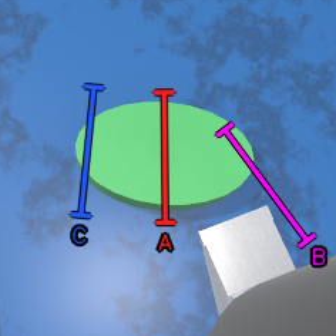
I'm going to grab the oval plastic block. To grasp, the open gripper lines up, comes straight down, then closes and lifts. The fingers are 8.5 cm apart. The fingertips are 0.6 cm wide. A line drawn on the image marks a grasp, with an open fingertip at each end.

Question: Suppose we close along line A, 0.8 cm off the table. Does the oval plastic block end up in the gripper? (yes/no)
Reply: yes
